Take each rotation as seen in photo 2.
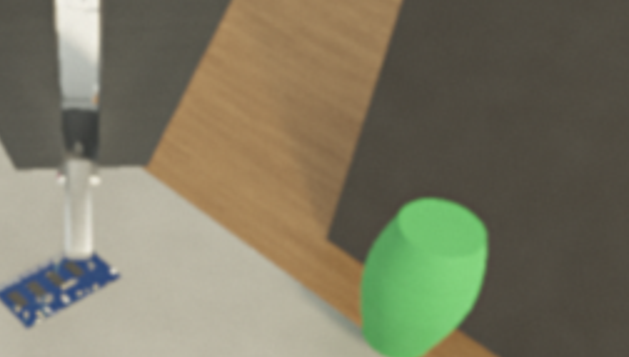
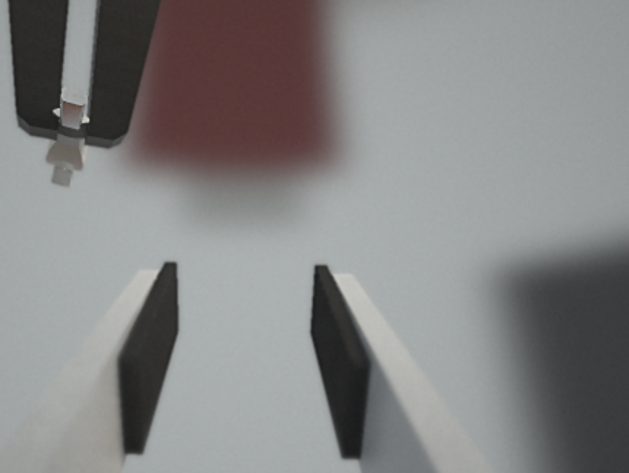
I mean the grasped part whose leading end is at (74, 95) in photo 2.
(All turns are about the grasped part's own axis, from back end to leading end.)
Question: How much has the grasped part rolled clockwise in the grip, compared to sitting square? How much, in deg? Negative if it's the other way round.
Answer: 5.4
